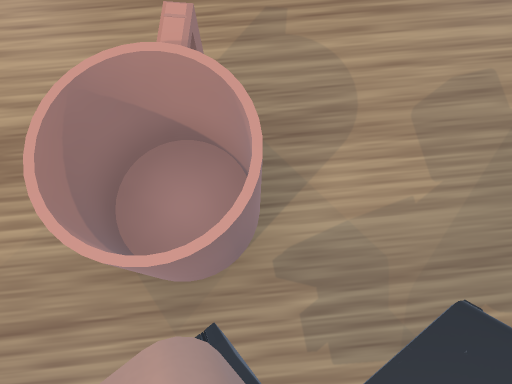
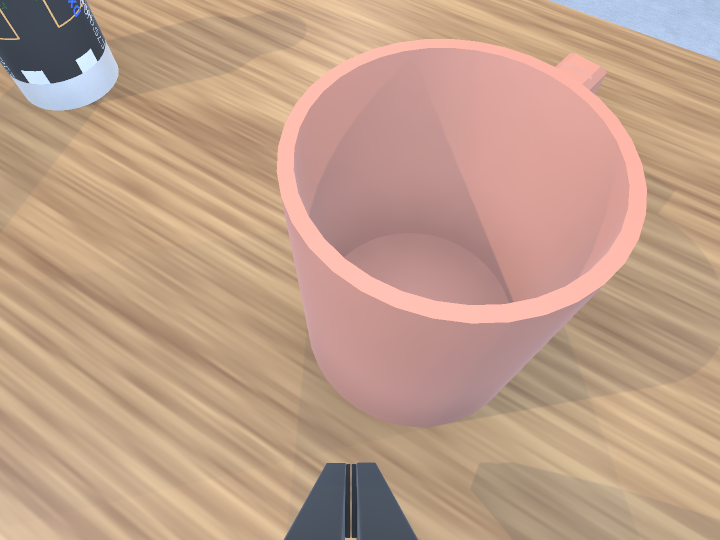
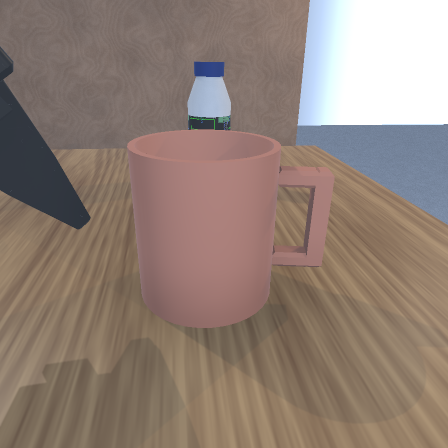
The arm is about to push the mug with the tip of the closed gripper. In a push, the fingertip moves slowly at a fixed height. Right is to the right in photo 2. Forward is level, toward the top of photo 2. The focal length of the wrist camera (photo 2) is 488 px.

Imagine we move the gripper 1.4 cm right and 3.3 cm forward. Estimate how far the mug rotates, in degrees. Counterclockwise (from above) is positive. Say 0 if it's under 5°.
0

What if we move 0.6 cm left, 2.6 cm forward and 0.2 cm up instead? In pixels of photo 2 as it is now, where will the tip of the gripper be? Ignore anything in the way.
(328, 357)

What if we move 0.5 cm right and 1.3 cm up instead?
(377, 471)

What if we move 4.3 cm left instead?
(151, 478)
